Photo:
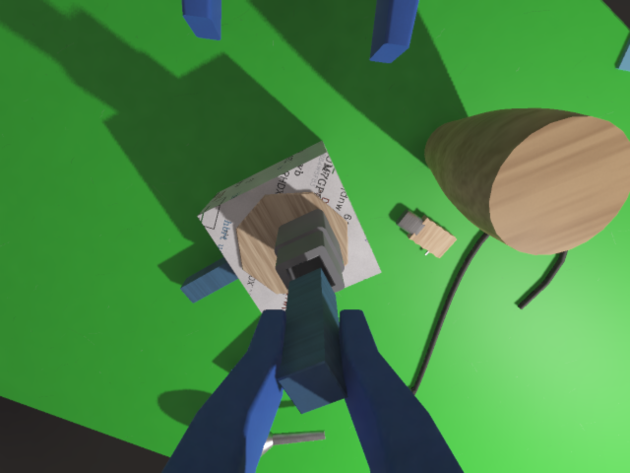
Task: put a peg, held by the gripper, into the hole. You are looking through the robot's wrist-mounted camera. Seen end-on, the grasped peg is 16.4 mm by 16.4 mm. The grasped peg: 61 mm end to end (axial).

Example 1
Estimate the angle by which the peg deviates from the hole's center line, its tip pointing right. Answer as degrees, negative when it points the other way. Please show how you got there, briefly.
Tip at (312, 287)
50 mm back along its center line: (312, 364)
If it were straight, that would be at (315, 366)
The difference has a component of 3.1 px left
At about 2.96 px/mm, that's 3.1 / 2.96 = 1.0 mm
Its back end leans asin(1.0 / 50) = 1° that way, so its tip points right
=> 1
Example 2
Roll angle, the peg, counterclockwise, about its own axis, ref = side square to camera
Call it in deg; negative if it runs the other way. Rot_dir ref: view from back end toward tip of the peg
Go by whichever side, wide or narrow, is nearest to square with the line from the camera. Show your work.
Across its tip, its midline runs from (298, 294) to (327, 281)
Square to the camera, that would run from (296, 287) to (328, 287)
So it's rolled about 27° counterclockwise
=> 27
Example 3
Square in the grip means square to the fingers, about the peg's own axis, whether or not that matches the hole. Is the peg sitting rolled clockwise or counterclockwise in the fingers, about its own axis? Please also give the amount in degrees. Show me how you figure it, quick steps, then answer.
Across its tip, its midline runs from (298, 294) to (327, 281)
Square in the fingers, that would run from (296, 287) to (328, 287)
So it's rolled about 26° counterclockwise
=> Counterclockwise, 26°
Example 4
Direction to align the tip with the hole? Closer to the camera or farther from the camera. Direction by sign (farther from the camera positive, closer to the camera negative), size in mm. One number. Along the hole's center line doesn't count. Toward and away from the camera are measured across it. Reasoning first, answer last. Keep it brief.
Tip at (312, 287), hole at (310, 277)
Gap along the axis ≈ 5.6 mm
Pushed straight in, it lands at (312, 281)
Its miss has a component of 4.1 px farther from the camera
Scale that way ≈ 1.77 px/mm
Offset = 4.1 / 1.77 = 2.3 mm
=> -2.3
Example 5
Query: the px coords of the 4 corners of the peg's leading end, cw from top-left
(291, 281), (320, 268), (334, 294), (305, 306)
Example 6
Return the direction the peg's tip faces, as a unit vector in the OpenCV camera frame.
[0.00, -0.38, 0.93]
